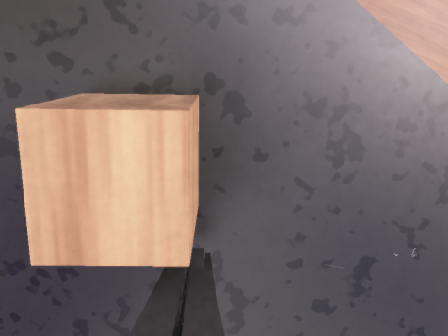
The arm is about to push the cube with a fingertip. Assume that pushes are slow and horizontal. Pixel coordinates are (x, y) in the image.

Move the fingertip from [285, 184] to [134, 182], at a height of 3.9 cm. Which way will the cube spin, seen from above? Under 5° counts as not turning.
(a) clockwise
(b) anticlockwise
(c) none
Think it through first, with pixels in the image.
In the image, it goes mostly left.
The center of mass is at [127, 167]. Projected to the push's height, it's at [114, 182].
The push's line passes through the center of mass.
Pushing left, through the center of mass, slides it with almost no turn.
Answer: c
